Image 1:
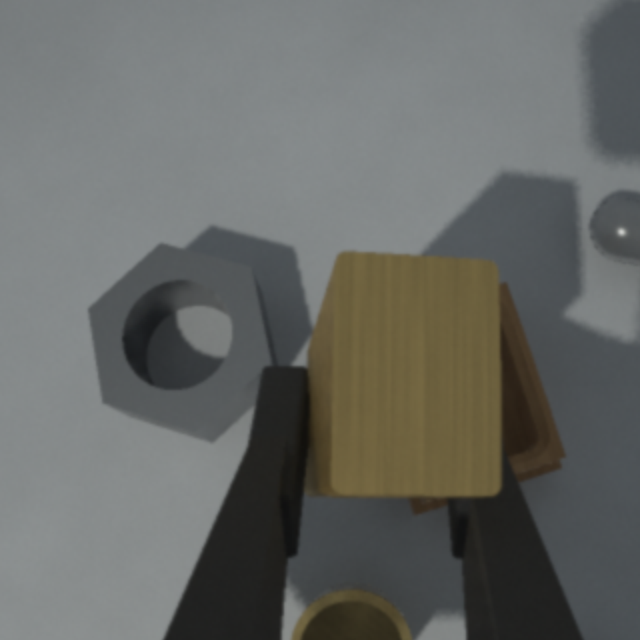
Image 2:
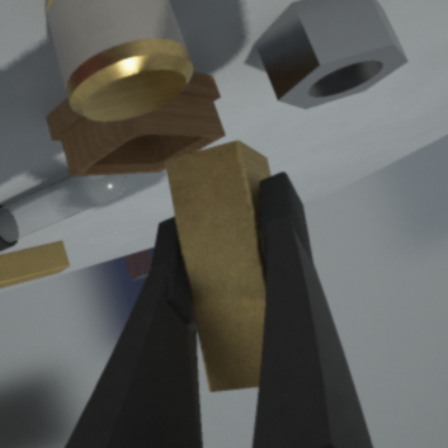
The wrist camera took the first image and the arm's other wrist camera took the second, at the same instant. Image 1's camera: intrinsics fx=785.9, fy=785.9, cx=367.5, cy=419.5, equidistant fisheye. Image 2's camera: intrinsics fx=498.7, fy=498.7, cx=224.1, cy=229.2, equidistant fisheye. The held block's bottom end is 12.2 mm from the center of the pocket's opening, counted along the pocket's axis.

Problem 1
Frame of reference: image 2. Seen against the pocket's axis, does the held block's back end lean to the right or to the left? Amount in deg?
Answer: left, 8 degrees
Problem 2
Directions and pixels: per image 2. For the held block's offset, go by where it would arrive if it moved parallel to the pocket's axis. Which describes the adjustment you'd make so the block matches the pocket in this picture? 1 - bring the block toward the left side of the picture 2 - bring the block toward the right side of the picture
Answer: 1
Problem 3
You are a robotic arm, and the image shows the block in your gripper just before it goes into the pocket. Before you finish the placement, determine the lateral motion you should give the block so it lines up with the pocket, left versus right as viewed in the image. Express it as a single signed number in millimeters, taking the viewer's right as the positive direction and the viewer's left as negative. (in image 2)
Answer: -18.6 mm
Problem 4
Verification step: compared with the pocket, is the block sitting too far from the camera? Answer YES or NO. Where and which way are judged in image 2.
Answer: NO
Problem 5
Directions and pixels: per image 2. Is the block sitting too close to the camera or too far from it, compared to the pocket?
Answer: Too close
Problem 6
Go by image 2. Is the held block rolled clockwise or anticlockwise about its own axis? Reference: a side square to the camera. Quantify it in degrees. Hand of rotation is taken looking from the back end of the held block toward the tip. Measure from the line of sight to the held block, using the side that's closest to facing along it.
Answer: anticlockwise, 18 degrees
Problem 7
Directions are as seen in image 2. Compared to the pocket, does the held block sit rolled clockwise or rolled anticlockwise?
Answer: clockwise
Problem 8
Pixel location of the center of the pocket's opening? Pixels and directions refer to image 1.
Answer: (468,388)
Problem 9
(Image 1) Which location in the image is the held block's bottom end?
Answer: (358,421)
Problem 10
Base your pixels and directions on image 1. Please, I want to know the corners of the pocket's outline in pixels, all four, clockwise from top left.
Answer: (391,332), (496,302), (544,445), (438,479)
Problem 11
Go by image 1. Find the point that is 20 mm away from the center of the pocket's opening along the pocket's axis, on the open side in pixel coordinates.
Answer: (482,368)
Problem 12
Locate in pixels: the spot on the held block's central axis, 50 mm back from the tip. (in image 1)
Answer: (404,383)
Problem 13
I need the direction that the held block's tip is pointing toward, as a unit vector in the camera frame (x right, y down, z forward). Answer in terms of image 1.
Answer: [-0.13, 0.10, 0.99]
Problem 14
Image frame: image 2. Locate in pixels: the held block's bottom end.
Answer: (219,159)
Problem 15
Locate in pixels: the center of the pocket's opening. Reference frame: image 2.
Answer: (150,154)
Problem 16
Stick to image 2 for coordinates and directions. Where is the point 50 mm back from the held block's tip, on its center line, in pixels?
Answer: (255,340)
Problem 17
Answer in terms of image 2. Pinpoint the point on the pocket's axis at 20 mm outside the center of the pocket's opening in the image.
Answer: (170,215)
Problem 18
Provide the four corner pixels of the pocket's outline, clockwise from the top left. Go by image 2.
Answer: (87,171), (138,137), (210,140), (160,168)
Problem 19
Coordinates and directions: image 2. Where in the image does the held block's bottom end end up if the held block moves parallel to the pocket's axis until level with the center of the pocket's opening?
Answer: (205,119)
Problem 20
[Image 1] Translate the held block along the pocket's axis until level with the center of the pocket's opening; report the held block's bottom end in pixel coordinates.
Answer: (358,430)
